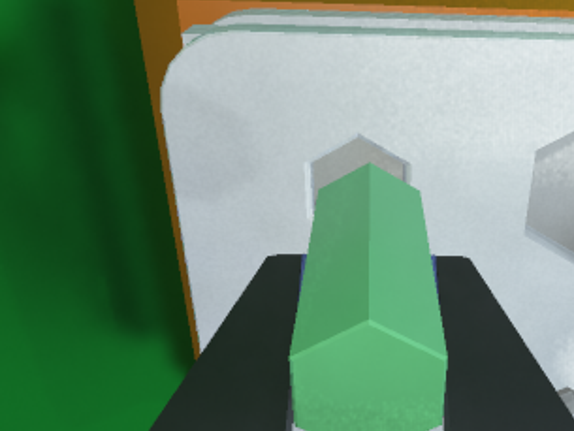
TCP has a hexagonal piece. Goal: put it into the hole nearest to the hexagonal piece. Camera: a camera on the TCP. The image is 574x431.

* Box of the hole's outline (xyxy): [309, 142, 405, 237]
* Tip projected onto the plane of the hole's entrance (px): [369, 192]
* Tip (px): [369, 216]

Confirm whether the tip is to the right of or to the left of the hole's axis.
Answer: Right

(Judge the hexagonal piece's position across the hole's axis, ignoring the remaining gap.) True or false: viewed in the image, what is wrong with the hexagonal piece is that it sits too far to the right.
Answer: True

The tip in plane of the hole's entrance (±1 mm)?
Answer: No

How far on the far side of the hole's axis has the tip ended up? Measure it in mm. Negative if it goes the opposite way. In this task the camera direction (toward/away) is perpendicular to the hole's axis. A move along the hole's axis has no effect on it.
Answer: 0.0

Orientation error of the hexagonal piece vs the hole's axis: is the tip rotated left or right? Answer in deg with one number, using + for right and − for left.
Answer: 0
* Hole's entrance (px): [358, 192]
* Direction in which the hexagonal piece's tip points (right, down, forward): [-0.05, -0.53, 0.85]
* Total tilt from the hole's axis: 0°
